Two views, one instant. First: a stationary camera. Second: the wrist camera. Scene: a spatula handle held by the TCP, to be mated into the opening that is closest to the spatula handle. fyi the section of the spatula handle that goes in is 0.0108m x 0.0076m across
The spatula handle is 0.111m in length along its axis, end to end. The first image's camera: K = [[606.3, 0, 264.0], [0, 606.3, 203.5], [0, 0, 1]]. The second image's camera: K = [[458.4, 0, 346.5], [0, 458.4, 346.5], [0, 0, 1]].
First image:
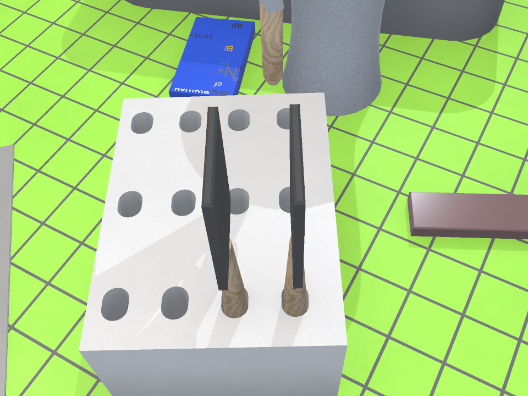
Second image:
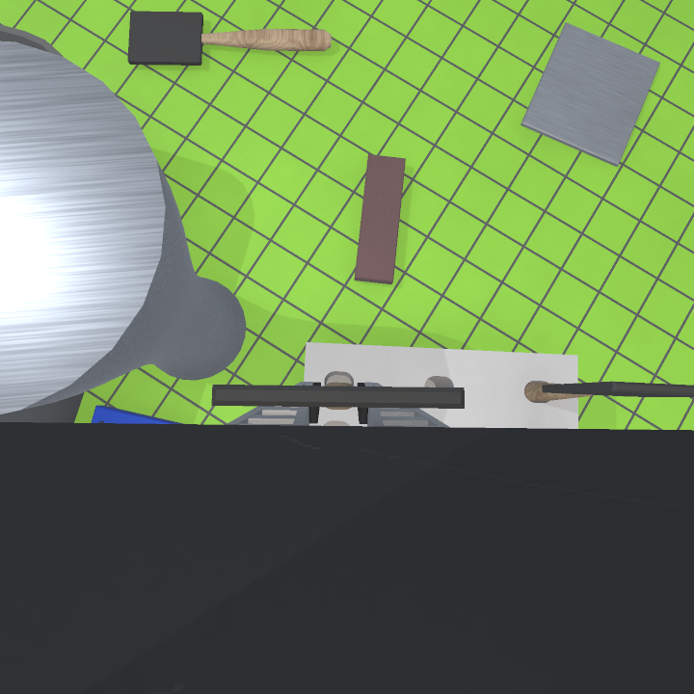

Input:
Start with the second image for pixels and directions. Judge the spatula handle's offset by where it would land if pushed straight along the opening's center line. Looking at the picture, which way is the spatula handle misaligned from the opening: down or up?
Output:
Down

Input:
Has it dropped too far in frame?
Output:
Yes

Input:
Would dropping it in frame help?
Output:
No
